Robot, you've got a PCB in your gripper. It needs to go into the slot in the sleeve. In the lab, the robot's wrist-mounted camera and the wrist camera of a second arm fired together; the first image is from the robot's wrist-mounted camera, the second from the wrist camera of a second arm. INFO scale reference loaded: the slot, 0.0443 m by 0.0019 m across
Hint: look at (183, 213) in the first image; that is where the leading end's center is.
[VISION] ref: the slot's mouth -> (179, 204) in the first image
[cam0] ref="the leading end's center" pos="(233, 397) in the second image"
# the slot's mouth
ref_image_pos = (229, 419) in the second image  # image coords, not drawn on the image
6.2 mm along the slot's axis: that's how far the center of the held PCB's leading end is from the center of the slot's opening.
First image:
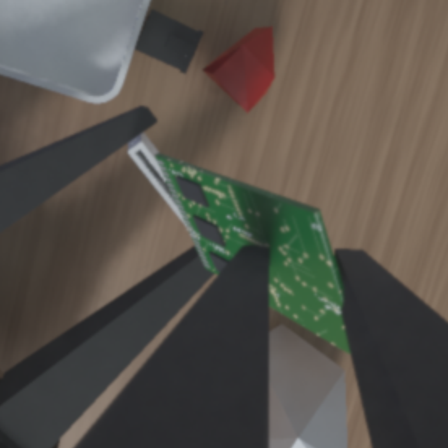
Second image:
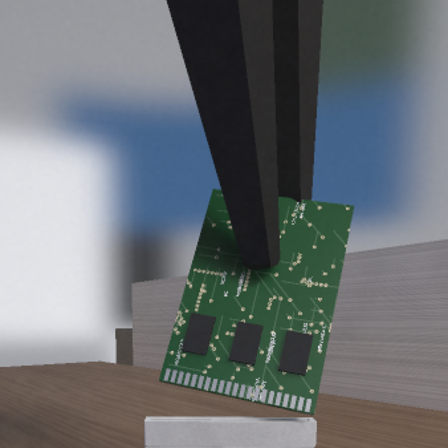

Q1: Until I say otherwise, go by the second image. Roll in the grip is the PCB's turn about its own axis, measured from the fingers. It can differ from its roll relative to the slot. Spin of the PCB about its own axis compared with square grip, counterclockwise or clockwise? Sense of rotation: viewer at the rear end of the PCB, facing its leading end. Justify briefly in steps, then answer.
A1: Across its leading end, its midline runs from (160, 381) to (312, 415)
Square in the fingers, that would run from (172, 390) to (309, 406)
So it's rolled about 25° counterclockwise
Answer: Counterclockwise
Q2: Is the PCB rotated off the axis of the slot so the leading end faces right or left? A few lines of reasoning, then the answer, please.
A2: Leading end at (233, 397)
50 mm back along its center line: (271, 240)
If it were straight, that would be at (236, 207)
The difference has a component of 38.0 px right
At about 3.58 px/mm, that's 38.0 / 3.58 = 10.6 mm
Its rear end leans asin(10.6 / 50) = 12° that way, so its leading end points left
Answer: Left
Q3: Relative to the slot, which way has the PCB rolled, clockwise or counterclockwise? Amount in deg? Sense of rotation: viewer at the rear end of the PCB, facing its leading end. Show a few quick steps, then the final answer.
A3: Across its leading end, its midline runs from (160, 381) to (312, 415)
Matched to the slot, that would run from (158, 378) to (309, 417)
So it's rolled about 11° clockwise
Answer: Clockwise, 11°
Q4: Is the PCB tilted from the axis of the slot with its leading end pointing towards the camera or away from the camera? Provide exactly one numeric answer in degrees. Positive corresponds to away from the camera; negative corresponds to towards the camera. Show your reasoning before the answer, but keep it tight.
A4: If it were straight, the PCB would be seen about 78° from end-on
It's seen about 102° from end-on
Its rear end leans 102 - 78 = 24° away from the camera, so its leading end points towards the camera
Answer: -24
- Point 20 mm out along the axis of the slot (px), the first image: (185, 227)
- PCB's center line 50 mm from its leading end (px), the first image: (293, 267)
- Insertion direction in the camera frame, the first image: [-0.26, -0.21, 0.94]
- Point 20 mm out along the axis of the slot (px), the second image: (230, 348)
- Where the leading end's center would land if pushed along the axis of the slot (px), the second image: (233, 419)
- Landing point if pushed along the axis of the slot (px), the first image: (181, 207)
